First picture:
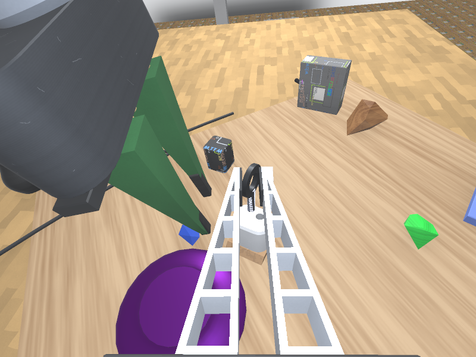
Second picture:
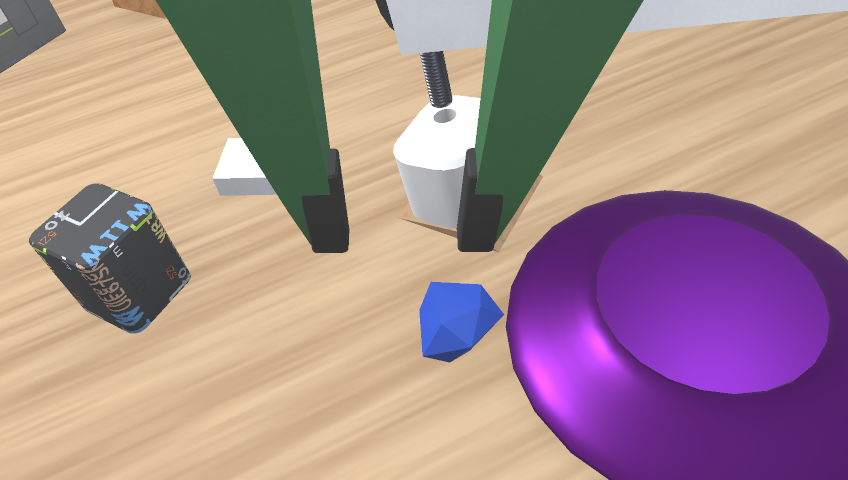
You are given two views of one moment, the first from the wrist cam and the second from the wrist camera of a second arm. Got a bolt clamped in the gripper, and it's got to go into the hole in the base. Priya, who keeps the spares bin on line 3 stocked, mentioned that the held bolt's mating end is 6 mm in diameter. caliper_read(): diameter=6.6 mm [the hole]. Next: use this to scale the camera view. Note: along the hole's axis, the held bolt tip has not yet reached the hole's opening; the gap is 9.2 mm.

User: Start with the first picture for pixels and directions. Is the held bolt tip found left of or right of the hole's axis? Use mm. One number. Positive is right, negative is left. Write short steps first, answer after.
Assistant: Tip at (251, 209), hole at (259, 216)
Gap along the axis ≈ 9.2 mm
Pushed straight in, it lands at (251, 217)
Its miss has a component of 8.9 px left
Scale that way ≈ 1.29 px/mm
Offset = 8.9 / 1.29 = 6.9 mm
So: -6.9
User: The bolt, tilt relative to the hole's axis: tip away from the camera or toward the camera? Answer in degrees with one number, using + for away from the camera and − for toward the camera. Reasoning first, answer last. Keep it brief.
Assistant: Tip at (251, 209)
30 mm back along its center line: (251, 179)
If it were straight, that would be at (251, 178)
The difference has a component of 0.6 px toward the camera
At about 0.94 px/mm, that's 0.6 / 0.94 = 0.6 mm
Its back end leans asin(0.6 / 30) = 1° that way, so its tip points away from the camera
So: 1
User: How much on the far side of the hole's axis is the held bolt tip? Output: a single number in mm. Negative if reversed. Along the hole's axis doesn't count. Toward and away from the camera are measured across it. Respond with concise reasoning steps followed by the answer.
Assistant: The first picture: tip at (251, 209), hole at (259, 216)
The second picture: tip at (441, 101), hole at (444, 115)
Let g be the gap along the axis, d the offset away from the first picture's camera, and s the offset to the right in the first picture
s ≈ -6.9 mm
In the first picture it looks 4.9 mm out along the axis: 0.67 g + 0.74 d + 0.02 s = 4.9
In the second picture it looks 0.1 mm across the axis (right is positive): -0.98 d + 0.19 s = 0.1
Solving: g = 9.1 mm, d = -1.4 mm
So: -1.4
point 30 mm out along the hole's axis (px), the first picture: (261, 187)
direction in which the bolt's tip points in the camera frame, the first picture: [0.03, 0.76, 0.65]
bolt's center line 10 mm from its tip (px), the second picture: (434, 68)
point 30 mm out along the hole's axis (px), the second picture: (421, 17)
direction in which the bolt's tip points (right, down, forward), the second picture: [0.20, 0.70, 0.69]
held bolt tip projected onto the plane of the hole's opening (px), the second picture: (448, 130)
